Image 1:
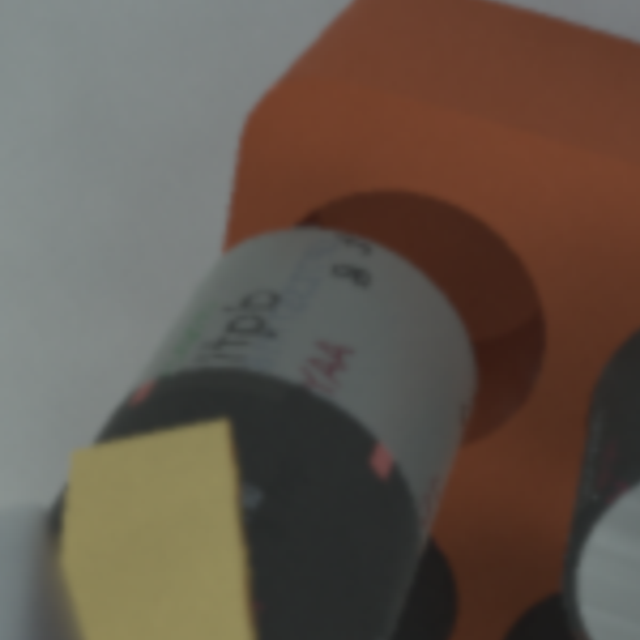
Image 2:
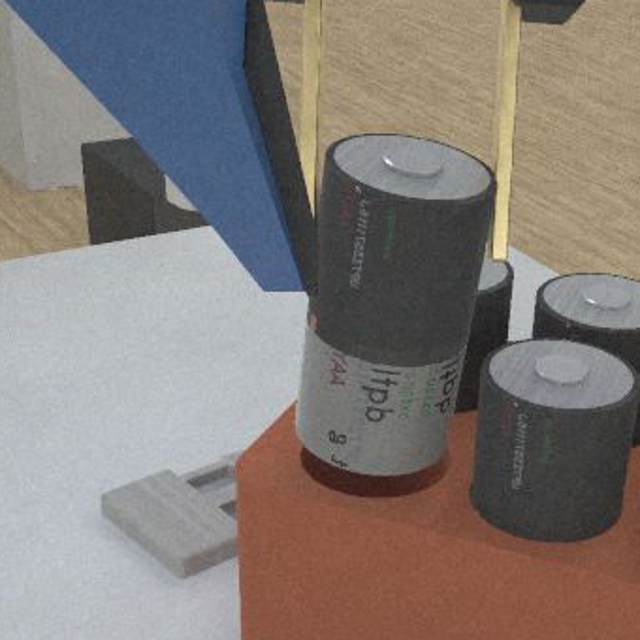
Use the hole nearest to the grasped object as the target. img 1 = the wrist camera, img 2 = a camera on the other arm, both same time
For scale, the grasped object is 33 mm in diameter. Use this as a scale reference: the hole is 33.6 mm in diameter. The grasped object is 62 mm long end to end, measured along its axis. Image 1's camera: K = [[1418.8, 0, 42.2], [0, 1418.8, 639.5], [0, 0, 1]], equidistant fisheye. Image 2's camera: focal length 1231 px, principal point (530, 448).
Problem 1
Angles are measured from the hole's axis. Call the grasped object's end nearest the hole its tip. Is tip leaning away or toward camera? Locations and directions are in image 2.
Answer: away

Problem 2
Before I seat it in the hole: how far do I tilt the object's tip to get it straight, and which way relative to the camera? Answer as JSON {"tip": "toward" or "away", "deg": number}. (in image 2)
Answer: {"tip": "toward", "deg": 3}

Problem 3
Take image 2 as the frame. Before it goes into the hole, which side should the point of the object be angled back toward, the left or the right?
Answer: It should be angled back toward the right.

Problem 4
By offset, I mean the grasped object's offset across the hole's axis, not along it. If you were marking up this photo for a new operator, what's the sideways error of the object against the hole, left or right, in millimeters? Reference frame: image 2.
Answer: Left, 1 mm

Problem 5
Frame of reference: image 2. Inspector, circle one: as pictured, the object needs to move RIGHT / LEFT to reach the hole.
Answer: Right

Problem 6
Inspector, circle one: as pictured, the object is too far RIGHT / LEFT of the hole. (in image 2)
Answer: Left

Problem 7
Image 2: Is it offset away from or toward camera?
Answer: Toward
